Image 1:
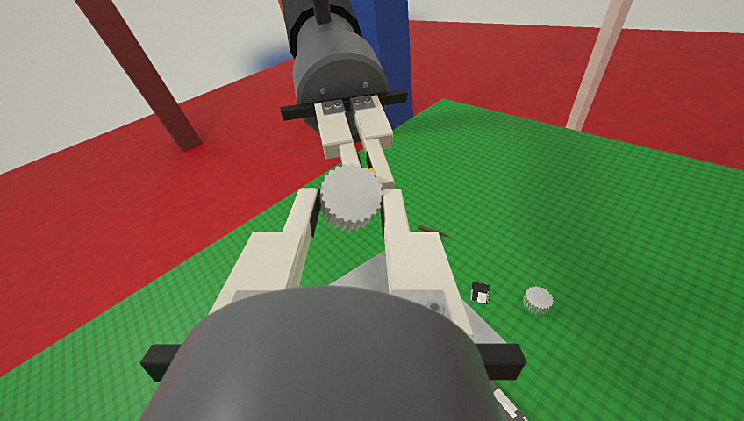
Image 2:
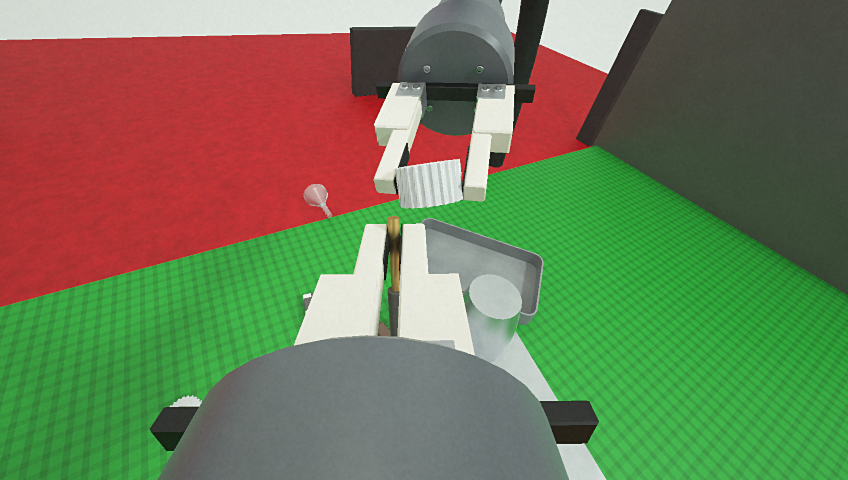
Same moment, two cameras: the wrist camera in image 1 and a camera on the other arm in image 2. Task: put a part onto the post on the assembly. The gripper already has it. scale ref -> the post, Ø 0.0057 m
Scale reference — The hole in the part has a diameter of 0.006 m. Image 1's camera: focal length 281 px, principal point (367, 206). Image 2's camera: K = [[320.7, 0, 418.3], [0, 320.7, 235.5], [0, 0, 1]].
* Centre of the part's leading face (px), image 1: (347, 204)
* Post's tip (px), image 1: (371, 172)
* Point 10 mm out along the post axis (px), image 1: (373, 164)
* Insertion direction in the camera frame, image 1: [-0.08, 0.38, 0.92]
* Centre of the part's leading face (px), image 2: (432, 201)
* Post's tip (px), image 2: (393, 217)
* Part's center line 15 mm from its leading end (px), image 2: (428, 172)
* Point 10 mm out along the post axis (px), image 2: (392, 196)
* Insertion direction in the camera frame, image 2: [0.03, 0.95, 0.32]
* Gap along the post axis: 3 mm
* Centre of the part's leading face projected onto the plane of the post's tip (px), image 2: (432, 206)
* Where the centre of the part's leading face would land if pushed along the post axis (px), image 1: (347, 205)

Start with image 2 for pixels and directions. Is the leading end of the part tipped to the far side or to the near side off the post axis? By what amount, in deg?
Near side, 5°

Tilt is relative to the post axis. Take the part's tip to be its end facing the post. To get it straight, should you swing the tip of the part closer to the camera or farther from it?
farther

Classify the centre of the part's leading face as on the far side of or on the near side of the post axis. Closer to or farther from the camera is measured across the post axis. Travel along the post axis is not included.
Far side

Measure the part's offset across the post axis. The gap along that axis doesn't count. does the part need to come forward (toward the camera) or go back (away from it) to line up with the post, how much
forward, 19 mm

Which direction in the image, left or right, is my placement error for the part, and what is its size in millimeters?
Right, 19 mm

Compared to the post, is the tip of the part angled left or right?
Right.

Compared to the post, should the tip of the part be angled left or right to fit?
Left.
